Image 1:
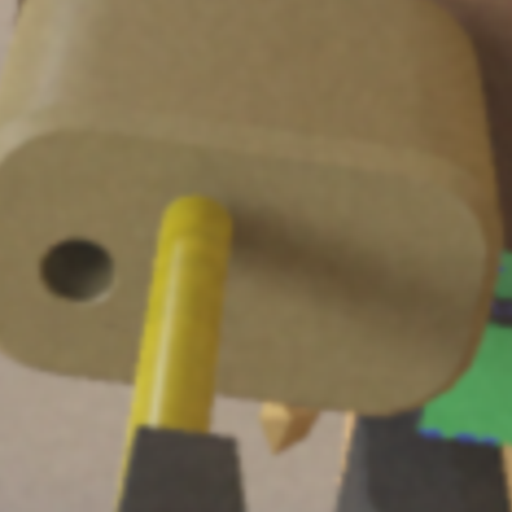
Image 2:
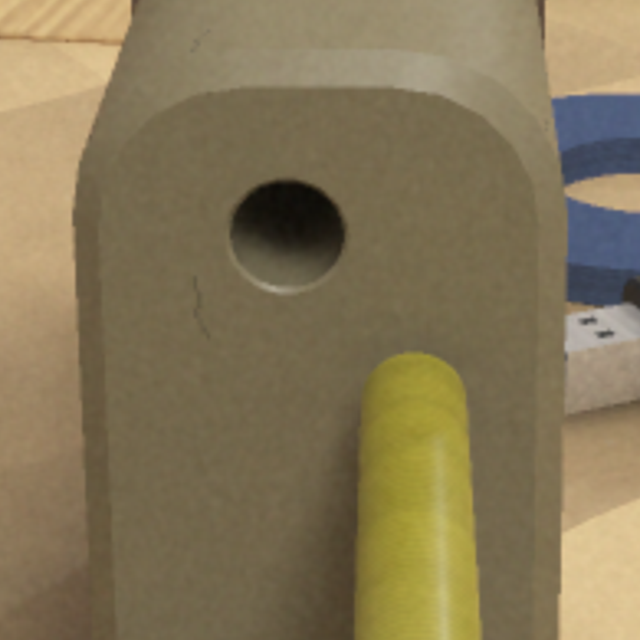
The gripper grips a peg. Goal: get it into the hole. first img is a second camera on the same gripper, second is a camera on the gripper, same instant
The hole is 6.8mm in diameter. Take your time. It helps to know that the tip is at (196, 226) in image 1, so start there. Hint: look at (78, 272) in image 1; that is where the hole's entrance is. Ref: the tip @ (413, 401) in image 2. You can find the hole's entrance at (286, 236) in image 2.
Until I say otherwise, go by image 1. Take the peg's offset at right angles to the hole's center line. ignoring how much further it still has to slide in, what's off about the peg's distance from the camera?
it's too close
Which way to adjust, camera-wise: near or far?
Far.
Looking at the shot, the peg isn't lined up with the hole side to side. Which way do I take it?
Left
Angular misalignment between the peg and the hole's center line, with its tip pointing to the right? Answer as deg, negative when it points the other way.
+1
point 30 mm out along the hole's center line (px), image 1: (40, 467)
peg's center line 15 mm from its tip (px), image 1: (185, 313)
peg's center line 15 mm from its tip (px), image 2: (415, 517)
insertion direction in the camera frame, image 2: [0.00, -0.32, 0.95]
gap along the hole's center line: 2 mm
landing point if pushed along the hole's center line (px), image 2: (413, 390)
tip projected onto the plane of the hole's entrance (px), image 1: (197, 217)
